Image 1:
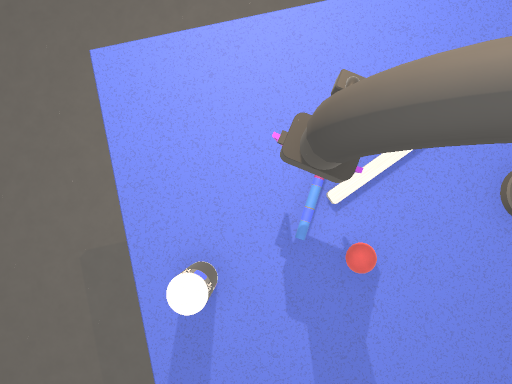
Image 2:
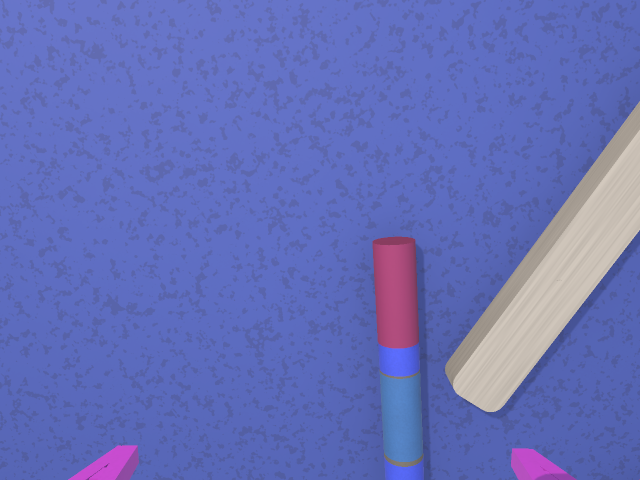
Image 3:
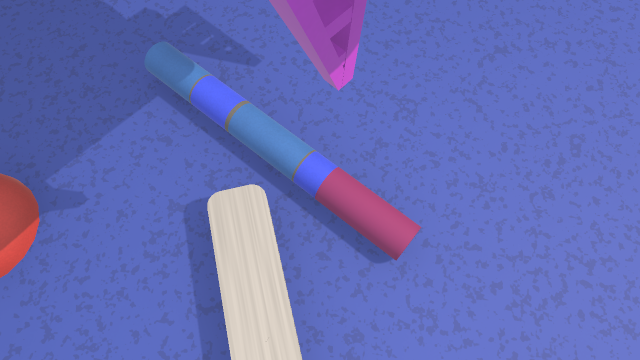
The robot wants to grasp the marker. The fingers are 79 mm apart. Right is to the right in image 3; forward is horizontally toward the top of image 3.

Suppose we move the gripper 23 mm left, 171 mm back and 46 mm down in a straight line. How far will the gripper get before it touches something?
All the way
